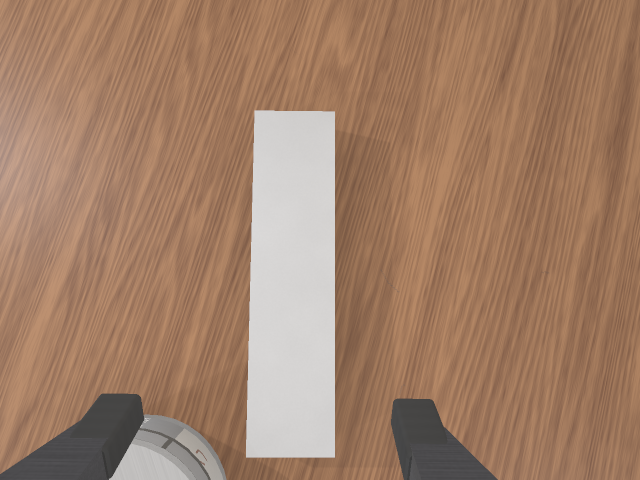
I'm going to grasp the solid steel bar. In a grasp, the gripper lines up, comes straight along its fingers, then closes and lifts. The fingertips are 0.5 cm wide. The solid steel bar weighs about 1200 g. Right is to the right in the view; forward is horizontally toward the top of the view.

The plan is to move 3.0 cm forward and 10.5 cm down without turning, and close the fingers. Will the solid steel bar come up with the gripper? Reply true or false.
true
